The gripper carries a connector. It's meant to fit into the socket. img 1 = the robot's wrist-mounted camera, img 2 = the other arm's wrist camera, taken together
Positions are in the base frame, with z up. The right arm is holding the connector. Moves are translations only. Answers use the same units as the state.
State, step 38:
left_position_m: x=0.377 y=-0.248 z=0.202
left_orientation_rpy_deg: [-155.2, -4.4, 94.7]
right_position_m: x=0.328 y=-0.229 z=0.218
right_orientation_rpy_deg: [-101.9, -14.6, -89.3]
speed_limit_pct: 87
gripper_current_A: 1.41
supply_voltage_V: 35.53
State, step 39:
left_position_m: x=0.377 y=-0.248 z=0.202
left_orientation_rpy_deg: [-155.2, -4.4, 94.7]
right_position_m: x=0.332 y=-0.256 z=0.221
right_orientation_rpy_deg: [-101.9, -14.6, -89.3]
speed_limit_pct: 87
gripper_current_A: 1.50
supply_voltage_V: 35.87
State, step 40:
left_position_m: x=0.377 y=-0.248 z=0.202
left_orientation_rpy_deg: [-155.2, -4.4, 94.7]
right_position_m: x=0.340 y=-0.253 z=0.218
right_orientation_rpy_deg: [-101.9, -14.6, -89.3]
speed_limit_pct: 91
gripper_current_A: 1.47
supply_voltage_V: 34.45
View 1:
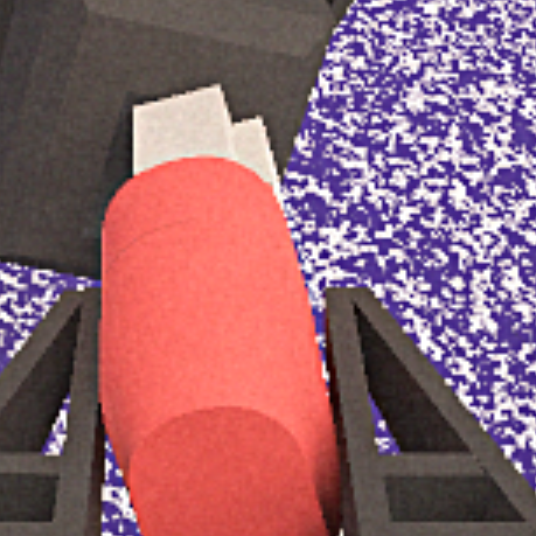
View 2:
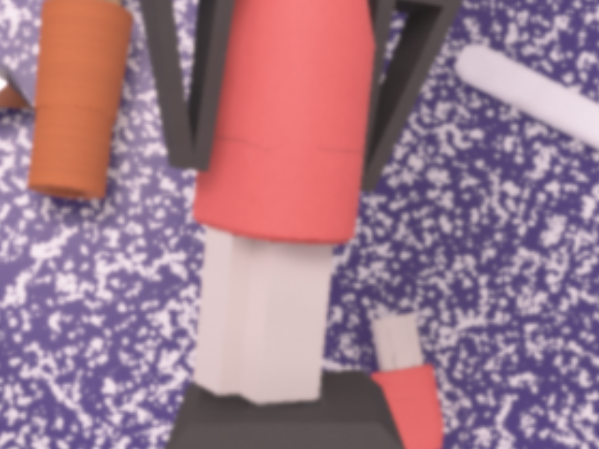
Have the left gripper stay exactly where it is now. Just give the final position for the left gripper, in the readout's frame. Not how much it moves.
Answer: x=0.377 y=-0.248 z=0.202
